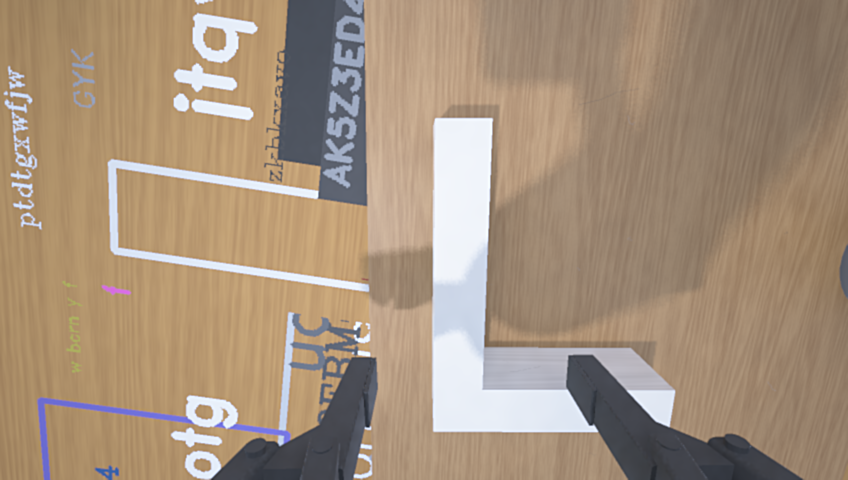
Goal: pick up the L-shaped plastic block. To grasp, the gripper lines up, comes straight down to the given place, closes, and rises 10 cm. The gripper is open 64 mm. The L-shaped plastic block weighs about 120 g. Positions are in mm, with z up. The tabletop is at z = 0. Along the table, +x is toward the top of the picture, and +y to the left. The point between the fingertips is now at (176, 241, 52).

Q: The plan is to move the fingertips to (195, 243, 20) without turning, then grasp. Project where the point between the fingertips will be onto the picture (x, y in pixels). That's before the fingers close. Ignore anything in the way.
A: (457, 286)

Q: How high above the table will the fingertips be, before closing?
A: 20 mm

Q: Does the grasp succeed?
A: Yes.
